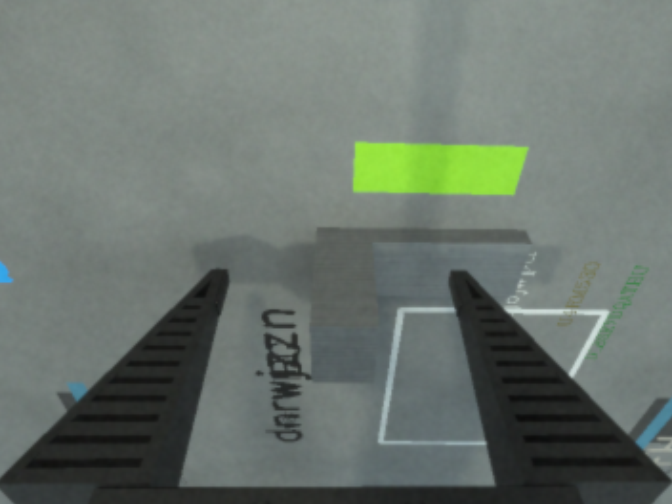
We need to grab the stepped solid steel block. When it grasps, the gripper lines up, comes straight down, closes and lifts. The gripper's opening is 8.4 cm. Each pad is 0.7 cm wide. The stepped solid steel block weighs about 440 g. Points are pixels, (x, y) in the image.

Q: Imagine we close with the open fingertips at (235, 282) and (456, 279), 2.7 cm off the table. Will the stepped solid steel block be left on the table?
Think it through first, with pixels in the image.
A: Way in: clear.
The fingers overlap it by 2.5 cm from their tips.
Width at the pads: 2.2 cm
Once gripped, the pads press on it head-on.
Weight: about 440 g
Center of mass: (379, 287), 1.9 cm horizontally from the middle of where it's gripped
The pads can hold that.
Answer: No.
